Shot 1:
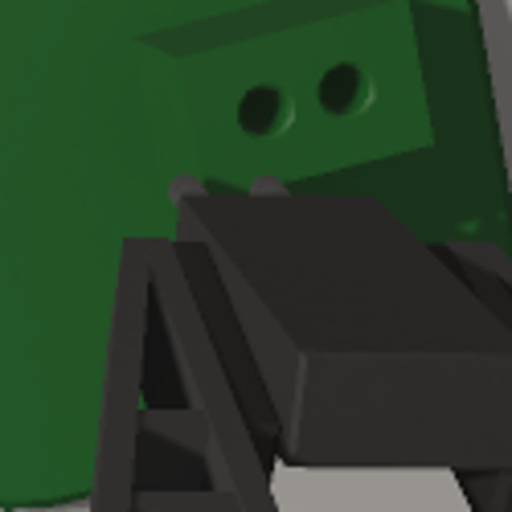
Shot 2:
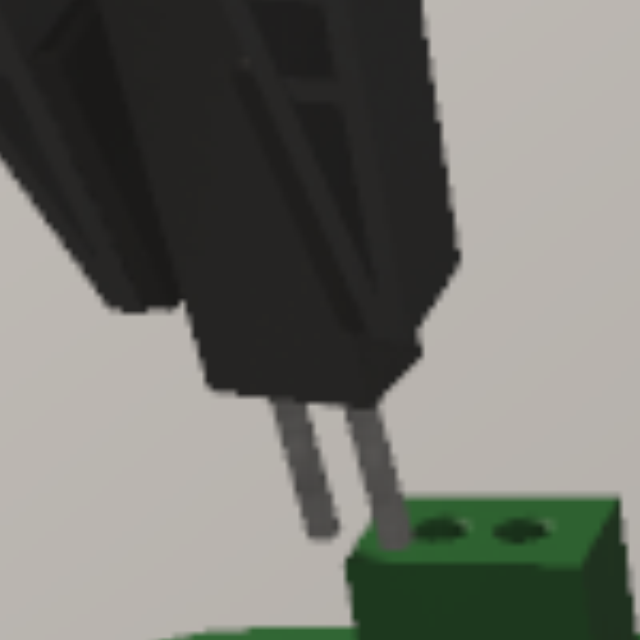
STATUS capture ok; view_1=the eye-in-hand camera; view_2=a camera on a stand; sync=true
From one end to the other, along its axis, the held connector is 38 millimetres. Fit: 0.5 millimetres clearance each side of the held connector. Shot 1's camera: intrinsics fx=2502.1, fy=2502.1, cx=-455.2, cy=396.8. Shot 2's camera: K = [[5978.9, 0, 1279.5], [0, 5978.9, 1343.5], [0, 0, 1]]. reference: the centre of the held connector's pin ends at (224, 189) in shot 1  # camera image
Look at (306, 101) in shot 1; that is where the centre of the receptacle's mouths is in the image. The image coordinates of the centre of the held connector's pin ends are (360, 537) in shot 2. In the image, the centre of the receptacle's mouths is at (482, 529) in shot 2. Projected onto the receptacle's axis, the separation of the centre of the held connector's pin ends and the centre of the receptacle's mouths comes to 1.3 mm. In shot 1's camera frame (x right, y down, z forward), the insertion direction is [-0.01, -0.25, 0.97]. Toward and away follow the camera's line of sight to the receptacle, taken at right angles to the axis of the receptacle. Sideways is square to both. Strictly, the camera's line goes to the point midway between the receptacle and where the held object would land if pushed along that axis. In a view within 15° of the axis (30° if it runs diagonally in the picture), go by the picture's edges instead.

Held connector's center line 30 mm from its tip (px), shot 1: (364, 358)
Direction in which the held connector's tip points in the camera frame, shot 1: [0.01, -0.36, 0.93]
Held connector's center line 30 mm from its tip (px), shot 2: (237, 80)
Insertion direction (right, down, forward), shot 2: [0.06, 0.84, 0.54]
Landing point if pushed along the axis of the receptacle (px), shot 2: (363, 556)
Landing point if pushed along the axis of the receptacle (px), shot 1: (219, 186)
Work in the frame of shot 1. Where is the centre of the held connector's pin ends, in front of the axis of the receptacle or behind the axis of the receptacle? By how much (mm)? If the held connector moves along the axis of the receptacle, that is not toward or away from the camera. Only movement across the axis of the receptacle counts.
In front, 2.1 mm
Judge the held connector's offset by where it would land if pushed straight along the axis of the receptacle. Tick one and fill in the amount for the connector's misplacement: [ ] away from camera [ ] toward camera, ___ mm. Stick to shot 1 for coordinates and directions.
Toward camera, 2.1 mm
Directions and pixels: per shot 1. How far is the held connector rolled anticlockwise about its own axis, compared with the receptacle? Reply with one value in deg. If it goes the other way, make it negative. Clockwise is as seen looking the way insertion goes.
-15
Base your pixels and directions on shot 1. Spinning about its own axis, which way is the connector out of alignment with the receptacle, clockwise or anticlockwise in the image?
It's out clockwise.
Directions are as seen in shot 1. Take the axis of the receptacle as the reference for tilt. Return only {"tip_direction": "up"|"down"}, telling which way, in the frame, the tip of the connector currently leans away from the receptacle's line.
{"tip_direction": "up"}
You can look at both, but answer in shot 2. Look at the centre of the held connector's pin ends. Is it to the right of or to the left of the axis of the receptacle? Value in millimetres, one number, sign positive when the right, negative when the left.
-7.2
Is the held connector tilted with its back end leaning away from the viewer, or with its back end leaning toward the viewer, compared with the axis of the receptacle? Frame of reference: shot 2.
Toward
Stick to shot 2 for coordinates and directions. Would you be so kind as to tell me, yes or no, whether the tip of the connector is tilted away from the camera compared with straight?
Yes
